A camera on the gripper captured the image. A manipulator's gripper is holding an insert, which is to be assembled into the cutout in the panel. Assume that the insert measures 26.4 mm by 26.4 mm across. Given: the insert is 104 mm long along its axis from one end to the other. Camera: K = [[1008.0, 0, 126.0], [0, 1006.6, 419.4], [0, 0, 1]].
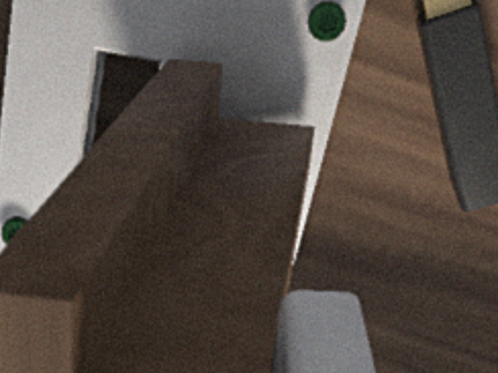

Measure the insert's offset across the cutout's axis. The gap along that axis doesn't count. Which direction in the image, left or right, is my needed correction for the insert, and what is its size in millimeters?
Left, 13.7 mm
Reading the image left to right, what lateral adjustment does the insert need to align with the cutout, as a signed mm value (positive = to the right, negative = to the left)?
-13.7 mm
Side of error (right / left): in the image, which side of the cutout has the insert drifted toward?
Right
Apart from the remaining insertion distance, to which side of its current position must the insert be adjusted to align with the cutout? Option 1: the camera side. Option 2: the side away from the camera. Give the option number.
2
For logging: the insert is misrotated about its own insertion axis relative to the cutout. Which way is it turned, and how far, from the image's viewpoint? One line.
counterclockwise 8 degrees
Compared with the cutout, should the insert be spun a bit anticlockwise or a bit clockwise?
clockwise
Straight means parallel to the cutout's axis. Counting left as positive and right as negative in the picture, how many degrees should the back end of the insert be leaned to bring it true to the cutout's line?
-6°
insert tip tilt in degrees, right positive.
6
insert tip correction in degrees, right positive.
-6
